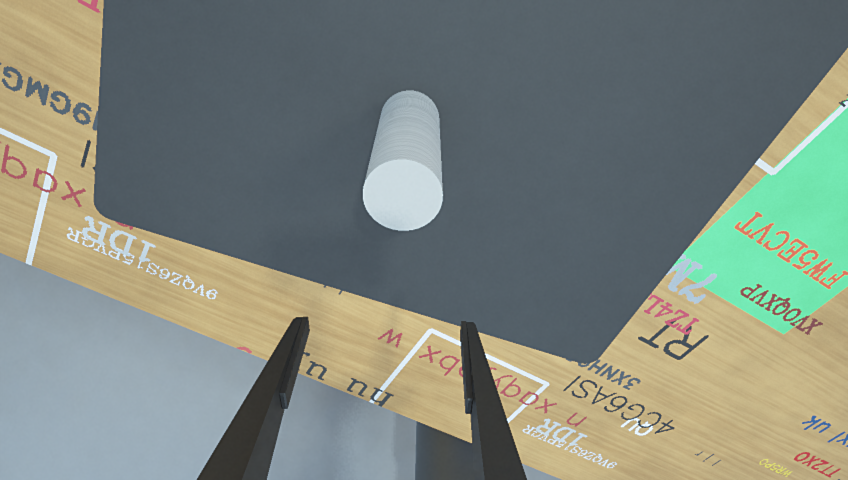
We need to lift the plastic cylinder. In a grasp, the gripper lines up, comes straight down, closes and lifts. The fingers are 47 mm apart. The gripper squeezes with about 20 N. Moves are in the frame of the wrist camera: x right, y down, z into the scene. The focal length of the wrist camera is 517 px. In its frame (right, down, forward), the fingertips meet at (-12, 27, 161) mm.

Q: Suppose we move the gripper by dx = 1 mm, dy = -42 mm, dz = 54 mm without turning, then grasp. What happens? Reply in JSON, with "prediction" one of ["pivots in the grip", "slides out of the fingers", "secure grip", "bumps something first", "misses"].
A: {"prediction": "misses"}

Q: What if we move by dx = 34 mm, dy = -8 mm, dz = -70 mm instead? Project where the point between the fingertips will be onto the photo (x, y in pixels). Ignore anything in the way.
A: (549, 347)

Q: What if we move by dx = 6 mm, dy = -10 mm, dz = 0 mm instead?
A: (403, 293)

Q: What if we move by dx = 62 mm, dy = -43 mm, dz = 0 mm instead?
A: (585, 188)

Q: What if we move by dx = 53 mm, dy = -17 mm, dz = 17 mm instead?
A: (542, 267)

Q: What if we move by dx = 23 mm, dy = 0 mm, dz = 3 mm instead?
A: (459, 323)

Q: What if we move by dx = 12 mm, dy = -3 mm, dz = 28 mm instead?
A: (424, 304)

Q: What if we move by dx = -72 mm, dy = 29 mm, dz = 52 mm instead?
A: (218, 374)
